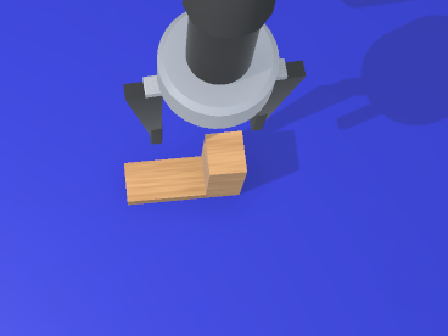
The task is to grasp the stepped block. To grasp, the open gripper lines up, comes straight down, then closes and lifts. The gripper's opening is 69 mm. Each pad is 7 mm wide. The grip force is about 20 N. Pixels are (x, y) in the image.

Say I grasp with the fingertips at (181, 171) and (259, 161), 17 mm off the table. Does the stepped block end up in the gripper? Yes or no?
Yes
